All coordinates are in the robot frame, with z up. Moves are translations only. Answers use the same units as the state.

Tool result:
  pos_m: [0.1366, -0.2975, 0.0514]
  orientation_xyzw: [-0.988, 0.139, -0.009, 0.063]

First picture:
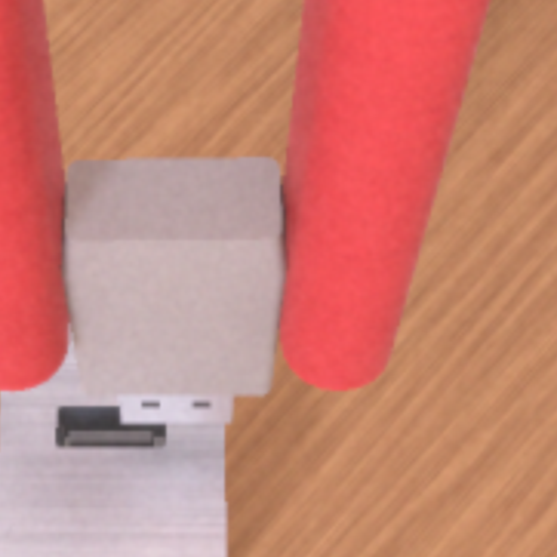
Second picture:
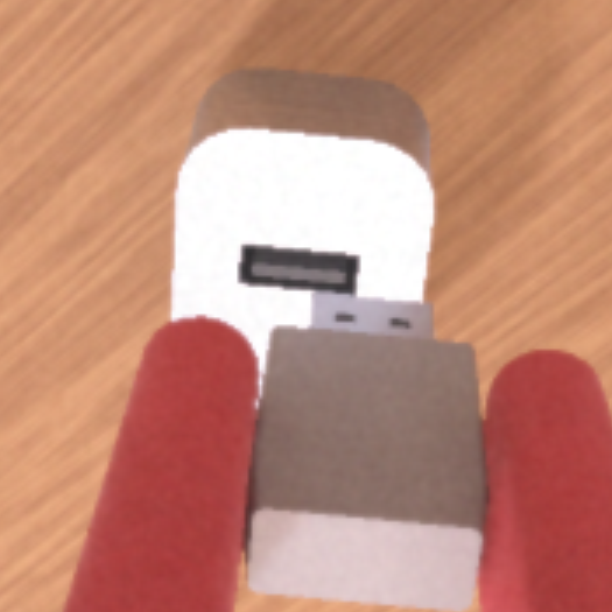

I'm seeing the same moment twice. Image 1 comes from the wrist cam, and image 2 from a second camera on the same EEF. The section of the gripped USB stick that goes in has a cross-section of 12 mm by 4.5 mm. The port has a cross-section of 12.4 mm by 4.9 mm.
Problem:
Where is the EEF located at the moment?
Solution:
[0.1366, -0.2975, 0.0514]
